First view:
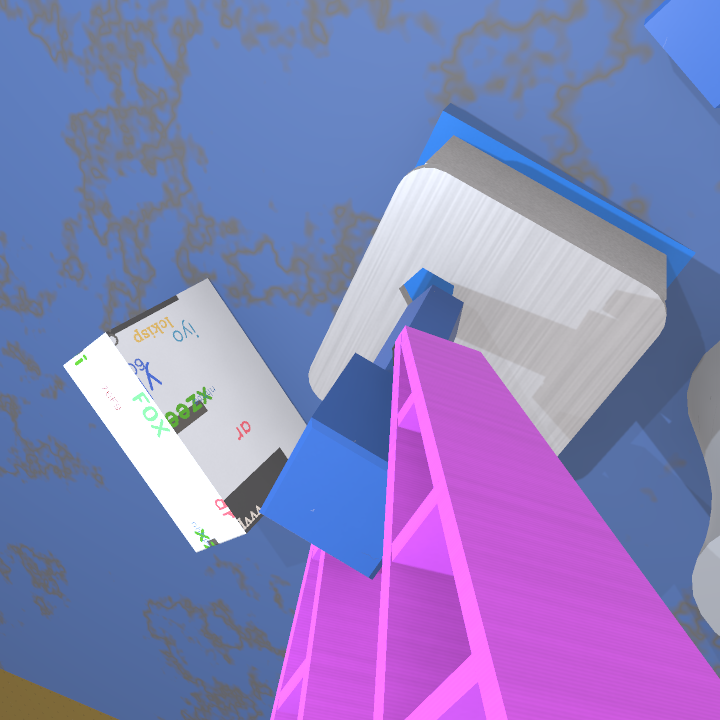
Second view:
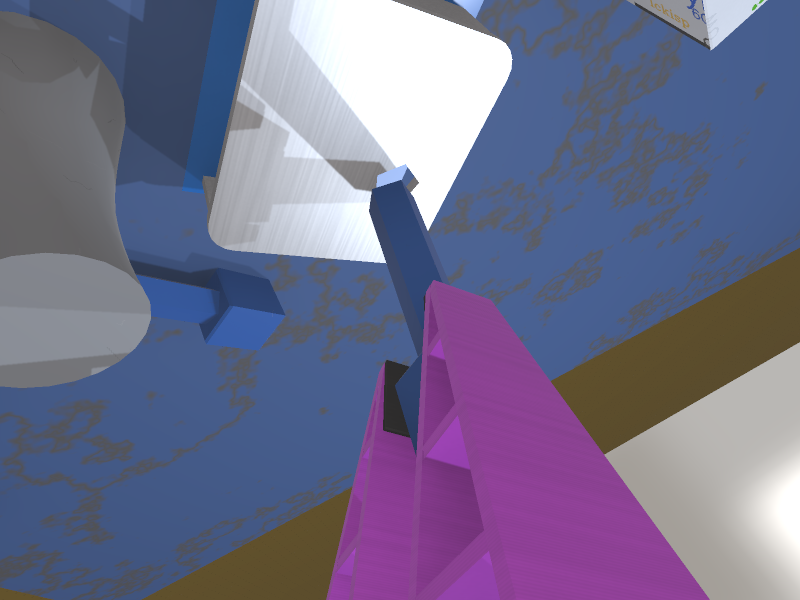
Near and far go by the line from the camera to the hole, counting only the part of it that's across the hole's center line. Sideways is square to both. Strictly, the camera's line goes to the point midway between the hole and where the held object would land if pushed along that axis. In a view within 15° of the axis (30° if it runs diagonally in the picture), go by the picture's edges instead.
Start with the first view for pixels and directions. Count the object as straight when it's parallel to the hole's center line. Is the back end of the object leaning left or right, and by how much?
Right, 5°

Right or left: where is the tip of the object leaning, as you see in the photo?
left

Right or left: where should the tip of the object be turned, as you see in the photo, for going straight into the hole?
right

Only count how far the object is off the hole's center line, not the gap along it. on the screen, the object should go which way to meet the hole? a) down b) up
b

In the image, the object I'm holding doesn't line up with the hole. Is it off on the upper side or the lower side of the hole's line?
lower

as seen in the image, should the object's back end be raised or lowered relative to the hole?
it should be lowered.

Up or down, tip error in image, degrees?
Down 5°

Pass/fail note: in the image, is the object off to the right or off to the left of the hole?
Off to the right

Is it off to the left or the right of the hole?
right
